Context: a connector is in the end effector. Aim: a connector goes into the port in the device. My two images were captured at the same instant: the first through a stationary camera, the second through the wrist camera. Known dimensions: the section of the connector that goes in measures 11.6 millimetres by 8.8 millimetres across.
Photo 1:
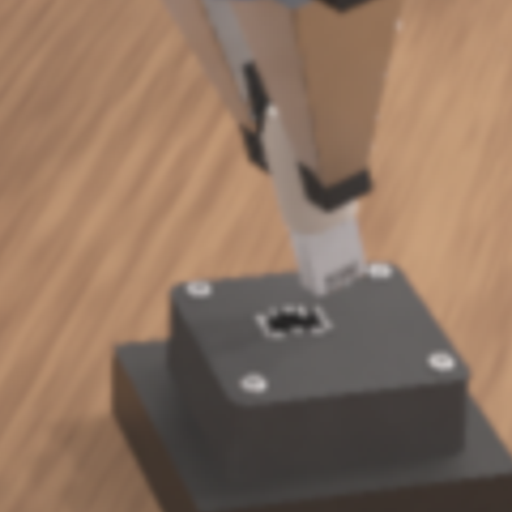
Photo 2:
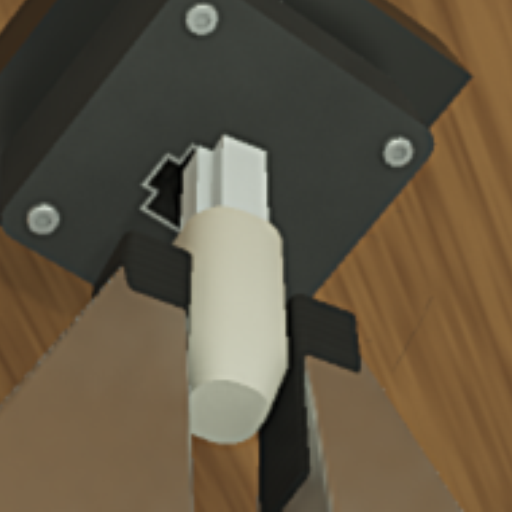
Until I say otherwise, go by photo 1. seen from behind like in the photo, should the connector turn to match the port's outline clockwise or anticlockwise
clockwise
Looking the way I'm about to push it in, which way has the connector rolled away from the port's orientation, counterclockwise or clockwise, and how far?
Counterclockwise, 14°.
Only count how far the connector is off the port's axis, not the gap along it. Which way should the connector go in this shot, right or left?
It should go left.
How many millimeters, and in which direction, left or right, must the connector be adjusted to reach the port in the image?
7.7 mm, left
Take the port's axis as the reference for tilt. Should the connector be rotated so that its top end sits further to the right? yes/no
yes
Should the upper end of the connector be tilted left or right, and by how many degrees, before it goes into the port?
Right, 14 degrees
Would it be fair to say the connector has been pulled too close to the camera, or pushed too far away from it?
pushed
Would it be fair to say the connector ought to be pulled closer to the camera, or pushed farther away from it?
pulled
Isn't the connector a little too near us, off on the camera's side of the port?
No
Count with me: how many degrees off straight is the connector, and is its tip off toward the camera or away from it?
3 degrees, away from the camera.
